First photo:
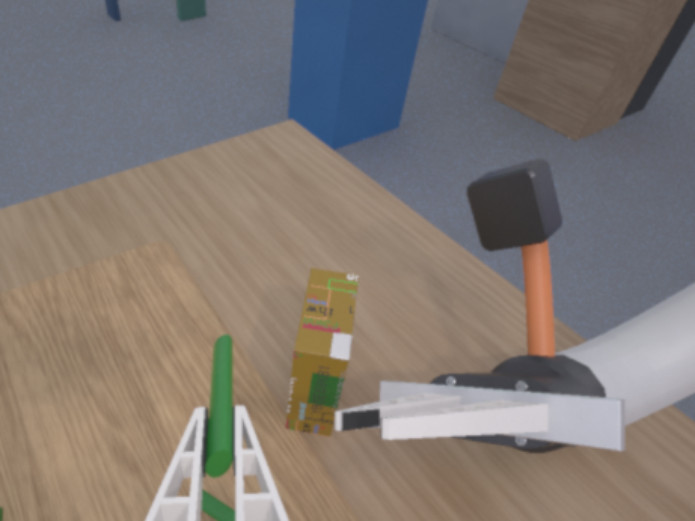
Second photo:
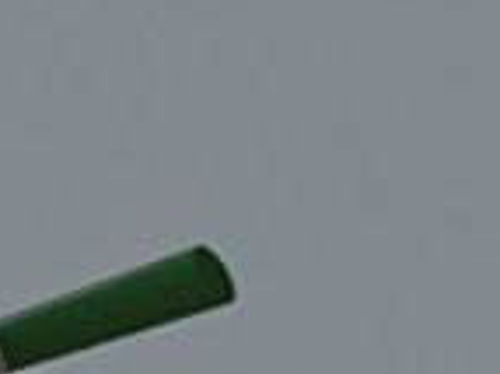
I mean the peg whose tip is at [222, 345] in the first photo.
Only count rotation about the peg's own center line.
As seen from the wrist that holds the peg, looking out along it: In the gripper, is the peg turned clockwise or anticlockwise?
clockwise

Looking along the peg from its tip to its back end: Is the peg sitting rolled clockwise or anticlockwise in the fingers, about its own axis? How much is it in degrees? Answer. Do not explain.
anticlockwise, 27°

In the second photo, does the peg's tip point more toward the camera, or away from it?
toward

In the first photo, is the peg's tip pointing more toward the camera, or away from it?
away
